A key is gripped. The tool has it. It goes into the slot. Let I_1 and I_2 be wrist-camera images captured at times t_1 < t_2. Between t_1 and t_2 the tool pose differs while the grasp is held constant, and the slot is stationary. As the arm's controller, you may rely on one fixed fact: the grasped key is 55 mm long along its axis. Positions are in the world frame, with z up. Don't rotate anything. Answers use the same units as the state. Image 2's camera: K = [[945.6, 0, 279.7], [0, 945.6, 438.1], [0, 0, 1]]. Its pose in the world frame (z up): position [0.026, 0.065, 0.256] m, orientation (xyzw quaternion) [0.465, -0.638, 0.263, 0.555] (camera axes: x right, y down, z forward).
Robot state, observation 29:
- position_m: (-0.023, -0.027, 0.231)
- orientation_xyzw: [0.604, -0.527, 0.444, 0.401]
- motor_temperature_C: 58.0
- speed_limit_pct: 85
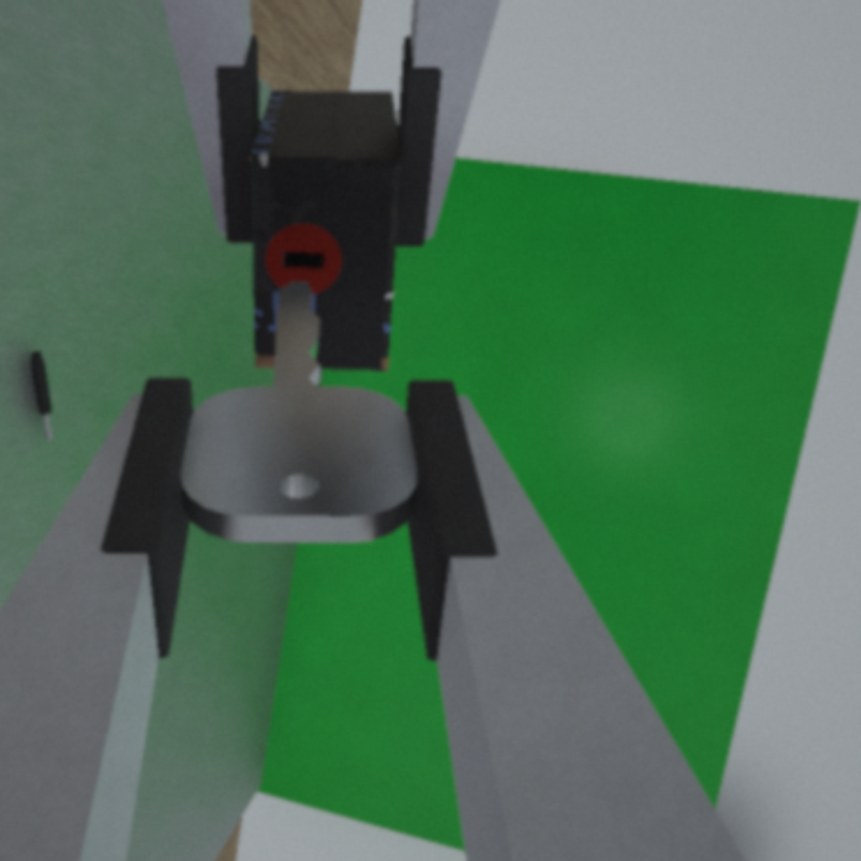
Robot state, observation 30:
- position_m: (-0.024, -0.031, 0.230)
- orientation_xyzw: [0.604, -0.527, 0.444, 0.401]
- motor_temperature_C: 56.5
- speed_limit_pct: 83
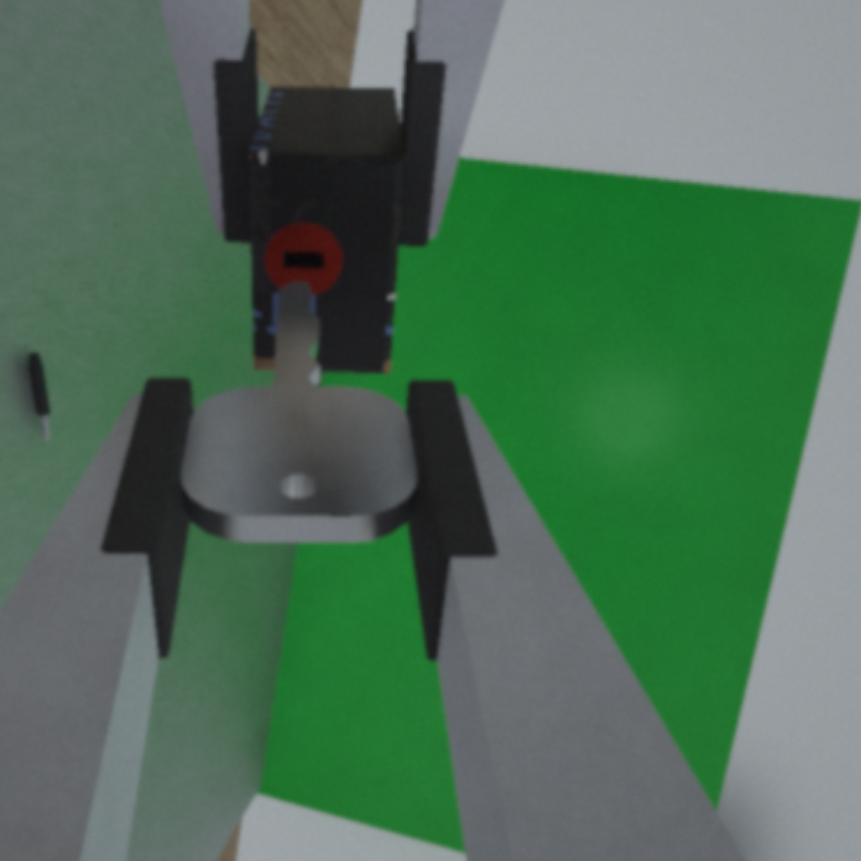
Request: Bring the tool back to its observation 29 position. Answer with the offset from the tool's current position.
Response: (0.001, 0.004, 0.001)
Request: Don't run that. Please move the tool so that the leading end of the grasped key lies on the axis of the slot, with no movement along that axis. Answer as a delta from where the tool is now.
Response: (0.000, 0.000, 0.000)
